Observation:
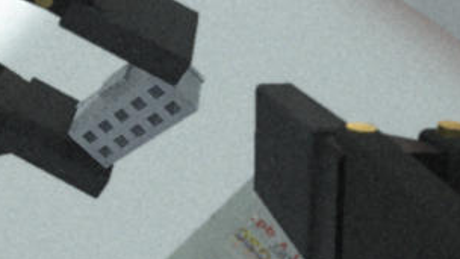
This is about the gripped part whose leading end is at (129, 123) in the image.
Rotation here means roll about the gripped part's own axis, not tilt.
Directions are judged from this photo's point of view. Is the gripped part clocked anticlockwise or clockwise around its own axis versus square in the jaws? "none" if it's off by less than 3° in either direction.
Clockwise

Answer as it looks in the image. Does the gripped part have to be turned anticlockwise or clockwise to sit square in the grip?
Anticlockwise
